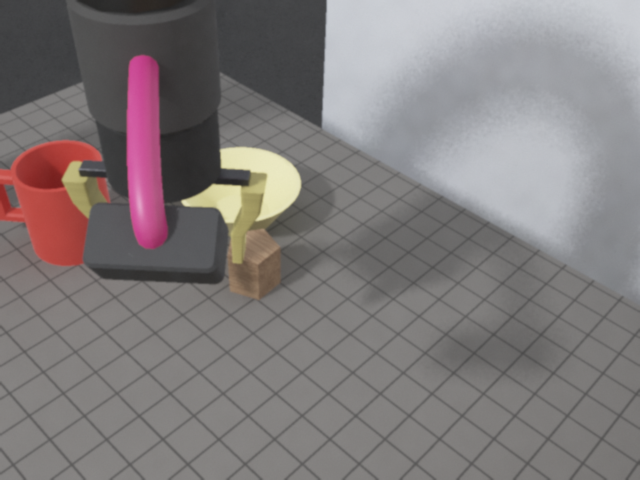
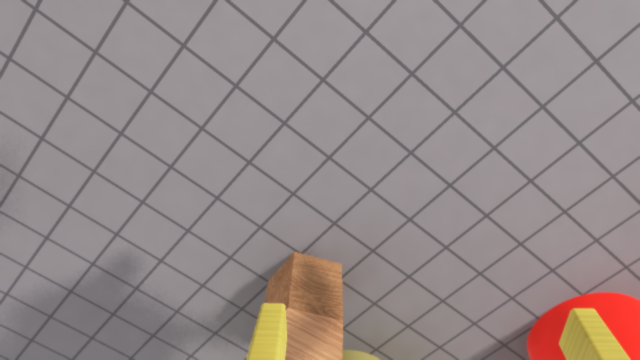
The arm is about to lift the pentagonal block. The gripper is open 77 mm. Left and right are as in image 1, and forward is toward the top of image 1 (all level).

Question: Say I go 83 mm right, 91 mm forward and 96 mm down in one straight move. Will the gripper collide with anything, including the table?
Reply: Yes.
